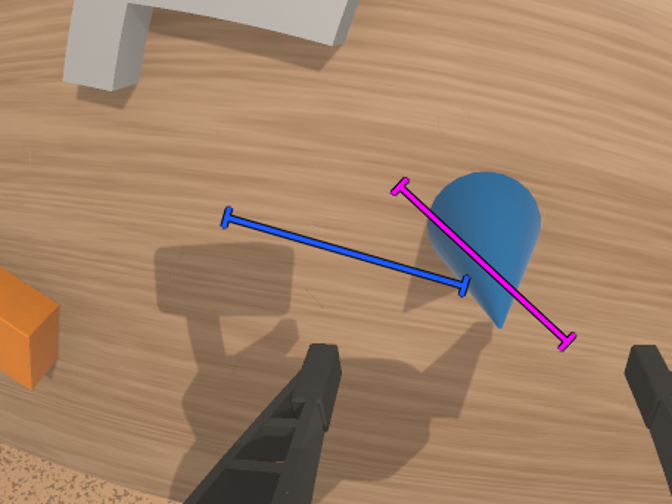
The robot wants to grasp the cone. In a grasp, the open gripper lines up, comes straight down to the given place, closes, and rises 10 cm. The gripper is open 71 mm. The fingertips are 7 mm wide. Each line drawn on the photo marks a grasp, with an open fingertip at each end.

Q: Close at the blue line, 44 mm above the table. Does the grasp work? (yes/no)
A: no
